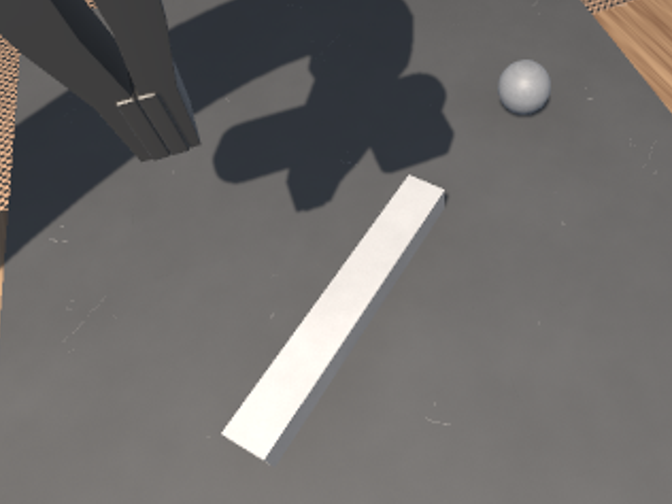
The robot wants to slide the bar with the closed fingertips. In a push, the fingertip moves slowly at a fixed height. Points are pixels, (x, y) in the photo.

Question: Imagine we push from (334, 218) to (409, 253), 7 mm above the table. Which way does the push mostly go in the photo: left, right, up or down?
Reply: right

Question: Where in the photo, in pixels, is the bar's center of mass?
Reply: (349, 303)

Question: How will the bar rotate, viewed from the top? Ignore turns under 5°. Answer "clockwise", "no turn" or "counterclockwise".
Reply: clockwise
